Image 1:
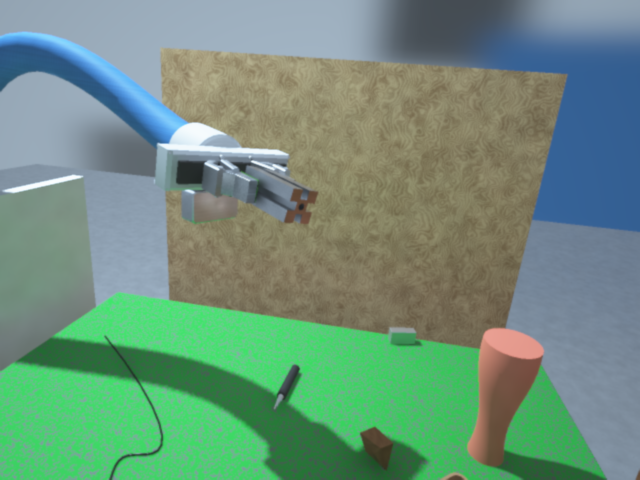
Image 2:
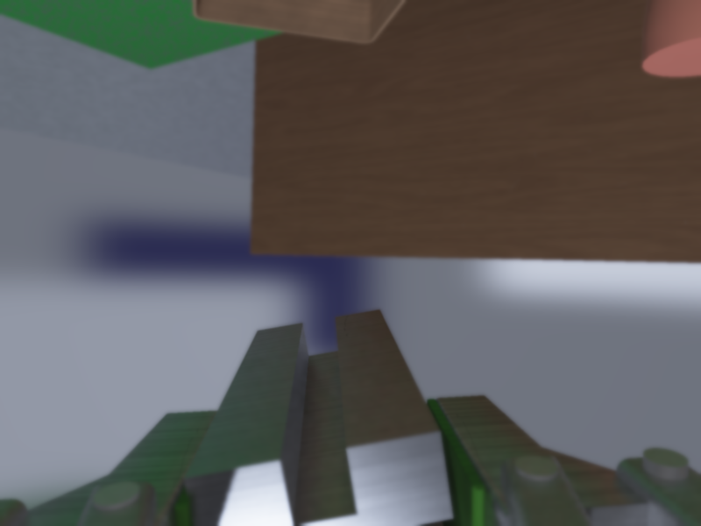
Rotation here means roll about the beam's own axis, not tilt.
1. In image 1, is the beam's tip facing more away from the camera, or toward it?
Toward
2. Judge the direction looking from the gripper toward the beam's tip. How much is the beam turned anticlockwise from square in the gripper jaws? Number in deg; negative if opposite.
7
